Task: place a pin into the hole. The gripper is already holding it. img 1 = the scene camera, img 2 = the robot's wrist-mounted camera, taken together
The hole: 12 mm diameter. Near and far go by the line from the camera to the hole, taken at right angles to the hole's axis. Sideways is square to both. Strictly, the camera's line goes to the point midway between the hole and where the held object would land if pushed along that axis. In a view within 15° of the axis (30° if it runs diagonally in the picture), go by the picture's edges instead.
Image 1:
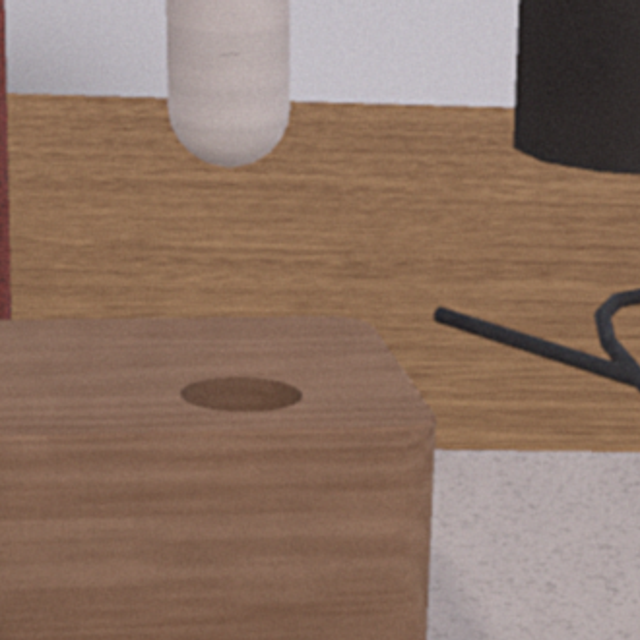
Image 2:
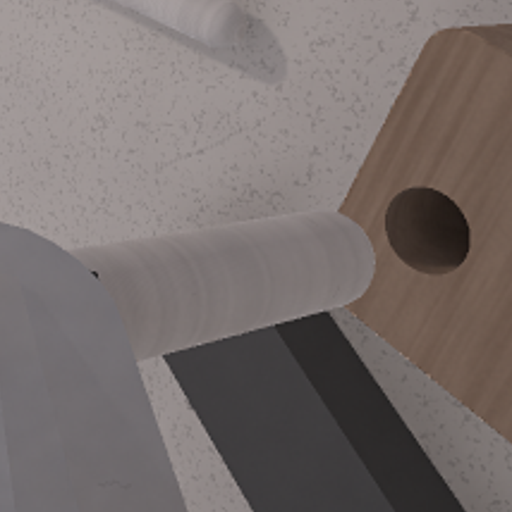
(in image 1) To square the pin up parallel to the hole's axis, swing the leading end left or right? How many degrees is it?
1.1 degrees left

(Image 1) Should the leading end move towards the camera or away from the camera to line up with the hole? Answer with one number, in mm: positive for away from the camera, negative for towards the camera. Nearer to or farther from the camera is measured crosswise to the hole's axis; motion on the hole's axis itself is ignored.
0

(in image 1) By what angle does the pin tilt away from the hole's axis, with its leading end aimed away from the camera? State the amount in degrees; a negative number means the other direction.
3.2

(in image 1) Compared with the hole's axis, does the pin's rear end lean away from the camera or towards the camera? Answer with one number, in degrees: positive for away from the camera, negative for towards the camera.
-3.2

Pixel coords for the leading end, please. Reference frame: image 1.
(229, 163)

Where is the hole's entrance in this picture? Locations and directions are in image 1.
(241, 394)

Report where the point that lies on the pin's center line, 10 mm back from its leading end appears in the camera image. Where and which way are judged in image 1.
(228, 58)

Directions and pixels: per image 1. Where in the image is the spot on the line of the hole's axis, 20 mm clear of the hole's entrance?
(244, 193)

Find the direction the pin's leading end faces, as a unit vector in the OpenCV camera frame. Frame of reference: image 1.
[-0.03, 0.91, 0.41]

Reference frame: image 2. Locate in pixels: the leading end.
(349, 252)

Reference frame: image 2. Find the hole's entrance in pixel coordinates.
(426, 230)

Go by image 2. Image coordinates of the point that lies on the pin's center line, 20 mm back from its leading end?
(252, 273)

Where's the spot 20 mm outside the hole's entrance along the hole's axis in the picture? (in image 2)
(353, 255)

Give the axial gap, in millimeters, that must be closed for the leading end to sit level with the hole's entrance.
23 mm

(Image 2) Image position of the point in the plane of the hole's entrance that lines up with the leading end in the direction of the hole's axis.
(433, 224)

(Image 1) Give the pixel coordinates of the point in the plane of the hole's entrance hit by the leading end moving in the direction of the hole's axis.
(226, 393)
